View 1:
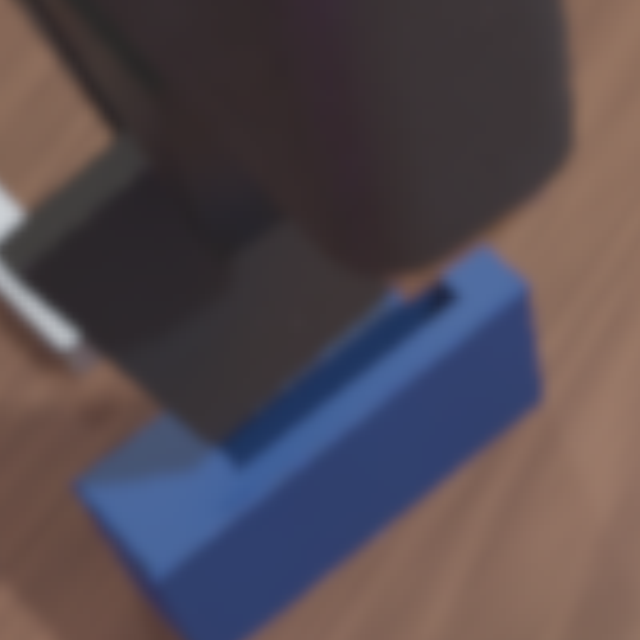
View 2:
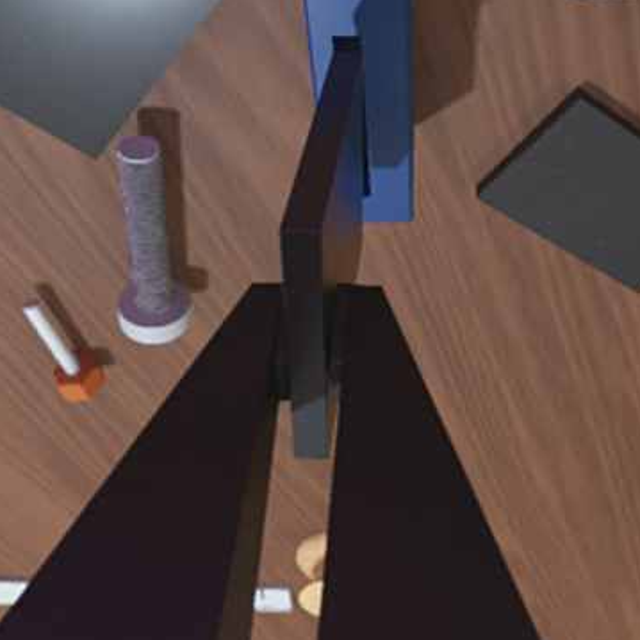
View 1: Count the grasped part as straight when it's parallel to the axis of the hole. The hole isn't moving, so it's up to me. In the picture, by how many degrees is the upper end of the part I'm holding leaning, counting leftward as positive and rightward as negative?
10°
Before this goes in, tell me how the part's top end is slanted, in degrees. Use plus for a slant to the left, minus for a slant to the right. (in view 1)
+10°
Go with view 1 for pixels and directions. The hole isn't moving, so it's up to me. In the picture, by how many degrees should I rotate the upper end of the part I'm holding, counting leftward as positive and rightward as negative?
-10°
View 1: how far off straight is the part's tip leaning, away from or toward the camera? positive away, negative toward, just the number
+6°
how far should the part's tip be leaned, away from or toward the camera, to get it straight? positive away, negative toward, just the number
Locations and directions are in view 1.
-6°
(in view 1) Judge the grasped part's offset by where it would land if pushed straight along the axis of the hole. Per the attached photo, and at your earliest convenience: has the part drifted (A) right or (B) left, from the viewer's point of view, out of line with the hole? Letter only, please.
B
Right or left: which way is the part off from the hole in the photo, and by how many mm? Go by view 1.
Left, 2.2 mm
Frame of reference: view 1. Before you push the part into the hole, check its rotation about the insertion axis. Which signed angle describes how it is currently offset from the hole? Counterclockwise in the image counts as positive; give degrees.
-2°
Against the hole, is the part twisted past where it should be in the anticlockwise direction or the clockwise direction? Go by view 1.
clockwise
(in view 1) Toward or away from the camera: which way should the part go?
Away from the camera
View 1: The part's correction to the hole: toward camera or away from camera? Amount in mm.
Away from camera, 0.8 mm.
